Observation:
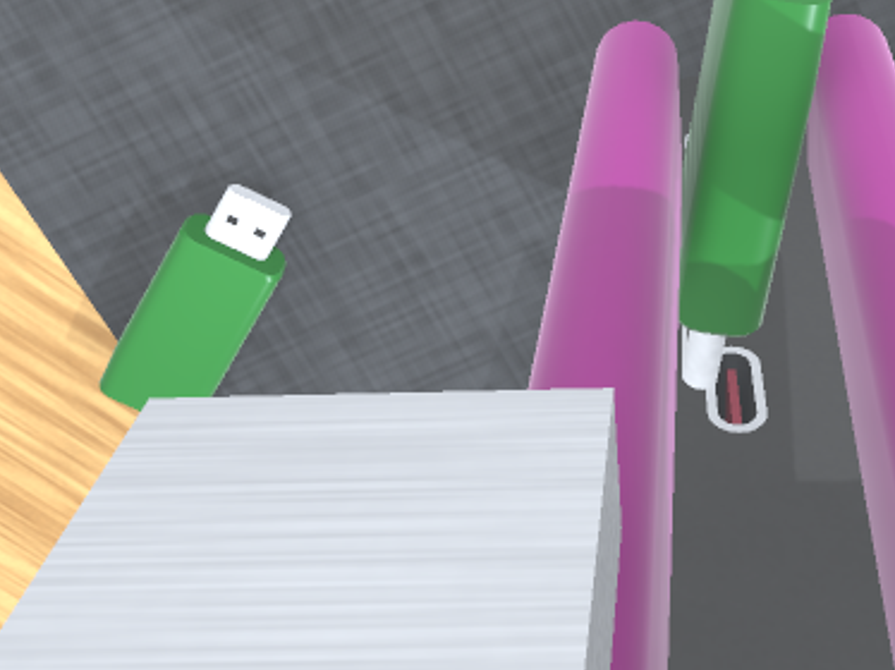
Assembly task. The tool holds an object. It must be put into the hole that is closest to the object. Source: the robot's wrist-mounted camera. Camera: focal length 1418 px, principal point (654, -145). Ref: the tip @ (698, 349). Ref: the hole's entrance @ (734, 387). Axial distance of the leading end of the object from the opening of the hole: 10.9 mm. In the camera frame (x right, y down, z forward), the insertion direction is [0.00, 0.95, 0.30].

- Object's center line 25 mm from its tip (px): (759, 53)
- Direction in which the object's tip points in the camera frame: [-0.15, 0.91, 0.39]
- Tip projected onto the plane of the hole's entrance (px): (696, 473)
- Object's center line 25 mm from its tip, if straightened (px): (703, 32)
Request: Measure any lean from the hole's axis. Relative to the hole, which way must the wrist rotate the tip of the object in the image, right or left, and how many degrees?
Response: Right, 8.5 degrees
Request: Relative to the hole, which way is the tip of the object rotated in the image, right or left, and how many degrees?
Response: Left, 8.5 degrees
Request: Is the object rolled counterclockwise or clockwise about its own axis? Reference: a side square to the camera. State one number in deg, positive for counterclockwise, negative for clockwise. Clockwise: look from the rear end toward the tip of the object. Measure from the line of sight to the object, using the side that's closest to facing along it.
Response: 8.3
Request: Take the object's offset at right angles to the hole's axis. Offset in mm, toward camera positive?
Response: 9.9 mm
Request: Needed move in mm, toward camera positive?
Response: -9.9 mm
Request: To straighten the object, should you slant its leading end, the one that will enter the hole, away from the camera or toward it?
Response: toward
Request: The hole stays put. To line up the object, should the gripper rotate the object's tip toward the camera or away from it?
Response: Rotate the tip 5.1° toward the camera.
